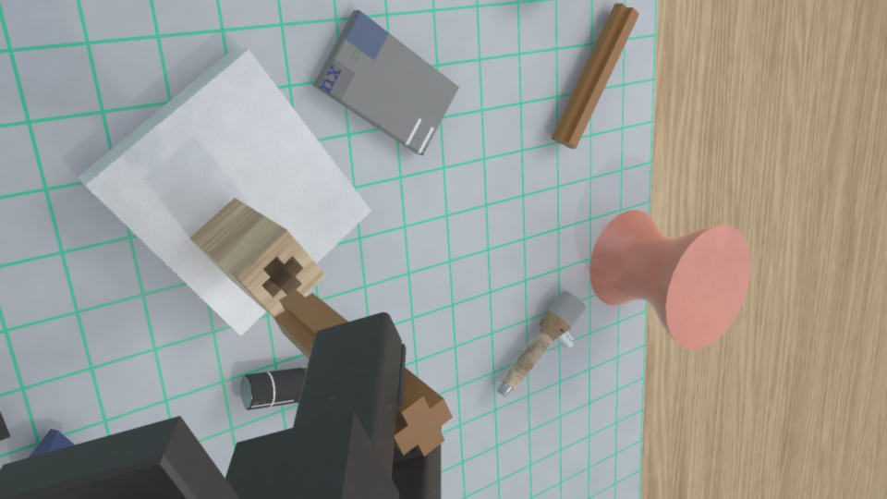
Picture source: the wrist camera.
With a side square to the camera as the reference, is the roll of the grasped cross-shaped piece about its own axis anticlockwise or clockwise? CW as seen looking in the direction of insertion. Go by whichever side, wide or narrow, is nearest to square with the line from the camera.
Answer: Clockwise

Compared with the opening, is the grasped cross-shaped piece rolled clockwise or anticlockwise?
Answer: Clockwise

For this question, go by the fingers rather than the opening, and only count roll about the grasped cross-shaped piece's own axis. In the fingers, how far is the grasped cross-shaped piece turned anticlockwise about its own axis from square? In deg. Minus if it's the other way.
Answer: 0

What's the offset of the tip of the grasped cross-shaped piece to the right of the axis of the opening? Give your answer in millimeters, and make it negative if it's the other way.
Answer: -6.3

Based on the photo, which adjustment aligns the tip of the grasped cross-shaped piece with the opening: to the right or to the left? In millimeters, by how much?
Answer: Right, 6.3 mm

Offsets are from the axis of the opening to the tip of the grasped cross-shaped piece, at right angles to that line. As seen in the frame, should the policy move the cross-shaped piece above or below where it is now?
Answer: Above

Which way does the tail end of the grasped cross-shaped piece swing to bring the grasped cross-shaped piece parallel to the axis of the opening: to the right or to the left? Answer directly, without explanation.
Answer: Right

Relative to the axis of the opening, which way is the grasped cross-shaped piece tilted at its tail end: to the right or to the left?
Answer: Left
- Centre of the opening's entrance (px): x=282, y=276
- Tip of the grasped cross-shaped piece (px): x=297, y=312
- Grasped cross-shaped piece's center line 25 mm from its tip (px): x=333, y=344
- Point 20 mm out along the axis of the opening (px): x=308, y=296
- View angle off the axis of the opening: 28°
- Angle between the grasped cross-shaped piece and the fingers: 34°
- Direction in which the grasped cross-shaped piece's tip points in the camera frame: [-0.52, -0.26, 0.81]
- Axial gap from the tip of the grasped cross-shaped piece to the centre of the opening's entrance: 26.1 mm
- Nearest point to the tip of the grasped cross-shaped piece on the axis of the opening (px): x=317, y=302
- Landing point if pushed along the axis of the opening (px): x=263, y=285
